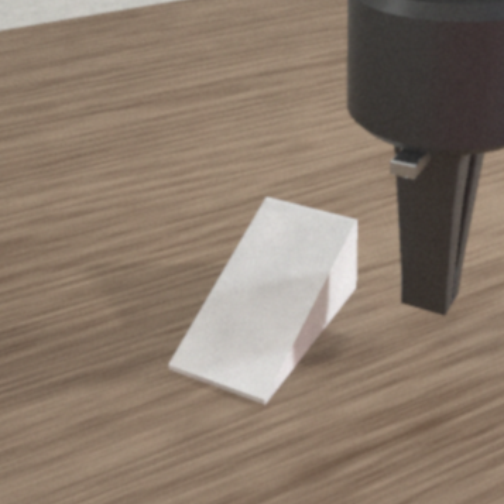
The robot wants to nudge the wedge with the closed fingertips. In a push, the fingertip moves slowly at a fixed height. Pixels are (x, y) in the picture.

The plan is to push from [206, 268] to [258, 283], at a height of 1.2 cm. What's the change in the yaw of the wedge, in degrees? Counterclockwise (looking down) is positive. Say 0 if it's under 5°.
0

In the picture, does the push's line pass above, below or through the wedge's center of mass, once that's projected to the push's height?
Through it

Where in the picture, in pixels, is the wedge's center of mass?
[280, 287]

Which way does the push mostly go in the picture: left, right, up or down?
right
